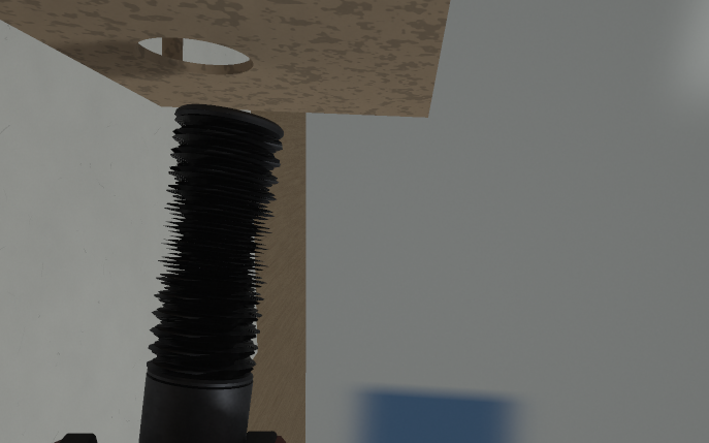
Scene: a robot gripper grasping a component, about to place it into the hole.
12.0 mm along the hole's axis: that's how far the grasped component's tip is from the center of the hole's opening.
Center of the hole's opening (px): [195, 57]
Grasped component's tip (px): [231, 120]
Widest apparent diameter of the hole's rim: 119 px
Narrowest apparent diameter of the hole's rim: 33 px
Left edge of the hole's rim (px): [135, 49]
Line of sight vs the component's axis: 78°
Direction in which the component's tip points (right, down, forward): [0.14, -0.99, -0.08]
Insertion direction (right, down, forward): [0.05, -0.99, -0.13]
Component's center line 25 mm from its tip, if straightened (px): [229, 257]
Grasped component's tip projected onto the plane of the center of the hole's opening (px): [232, 50]

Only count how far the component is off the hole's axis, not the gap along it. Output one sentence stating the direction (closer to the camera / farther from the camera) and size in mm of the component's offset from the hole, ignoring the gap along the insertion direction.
The component is 7.6 mm closer to the camera.

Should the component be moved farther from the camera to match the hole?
Yes

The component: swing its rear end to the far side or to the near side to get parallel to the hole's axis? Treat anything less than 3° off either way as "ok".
ok

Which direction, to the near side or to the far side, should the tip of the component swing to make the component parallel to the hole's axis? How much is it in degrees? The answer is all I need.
1° to the near side
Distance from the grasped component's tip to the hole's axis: 10.0 mm
